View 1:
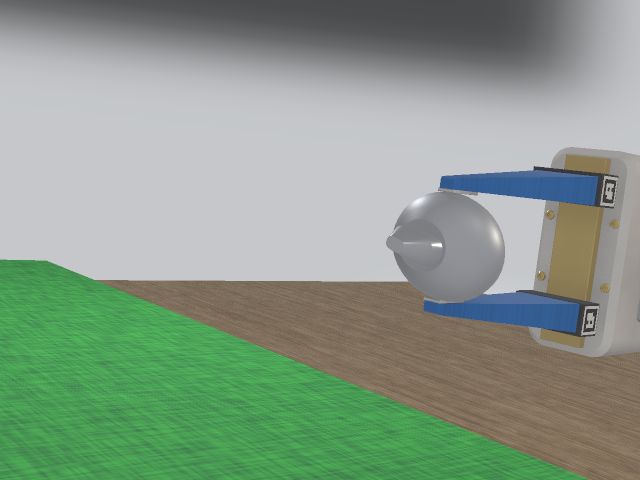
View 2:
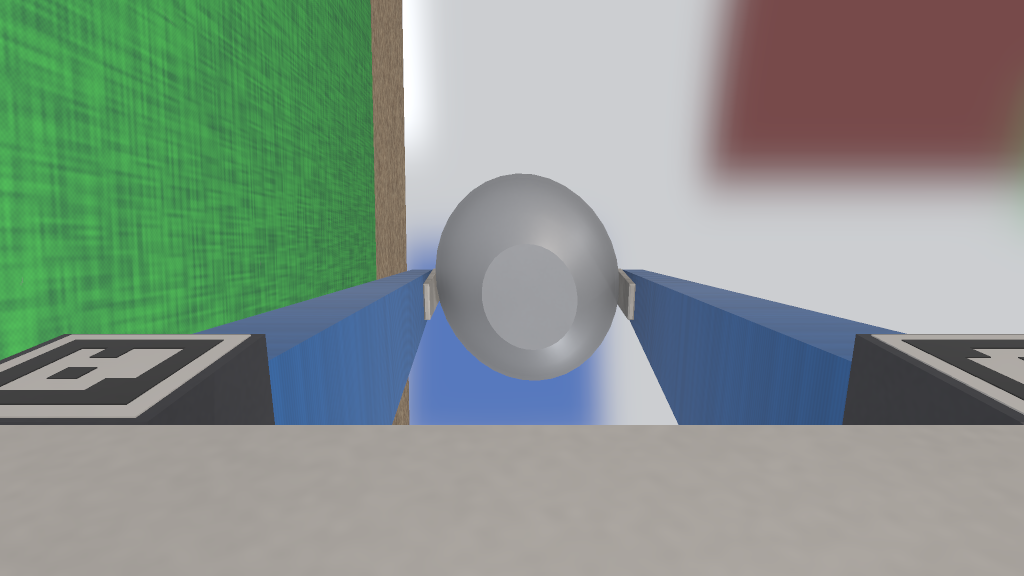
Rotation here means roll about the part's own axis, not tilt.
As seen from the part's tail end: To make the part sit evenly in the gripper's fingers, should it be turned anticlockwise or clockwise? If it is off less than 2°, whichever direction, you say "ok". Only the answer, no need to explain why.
Clockwise

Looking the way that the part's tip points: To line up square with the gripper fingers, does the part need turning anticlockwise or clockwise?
Clockwise

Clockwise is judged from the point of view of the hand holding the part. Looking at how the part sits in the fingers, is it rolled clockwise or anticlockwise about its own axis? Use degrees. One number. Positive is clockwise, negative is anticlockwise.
-14.5

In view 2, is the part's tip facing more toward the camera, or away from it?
Away
